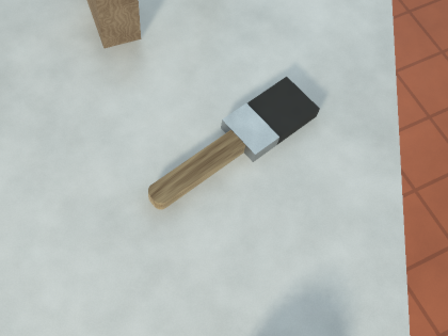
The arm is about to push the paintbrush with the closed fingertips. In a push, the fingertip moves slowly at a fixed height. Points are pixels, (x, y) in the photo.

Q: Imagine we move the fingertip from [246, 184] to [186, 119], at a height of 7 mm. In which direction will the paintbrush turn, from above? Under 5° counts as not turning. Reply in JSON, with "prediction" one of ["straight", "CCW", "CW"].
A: {"prediction": "CW"}
